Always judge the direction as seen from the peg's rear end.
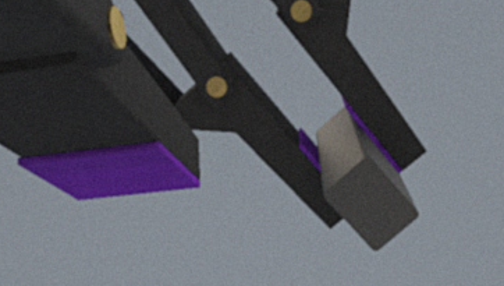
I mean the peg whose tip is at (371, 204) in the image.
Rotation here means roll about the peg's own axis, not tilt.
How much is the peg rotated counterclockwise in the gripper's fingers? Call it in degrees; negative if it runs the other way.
-2
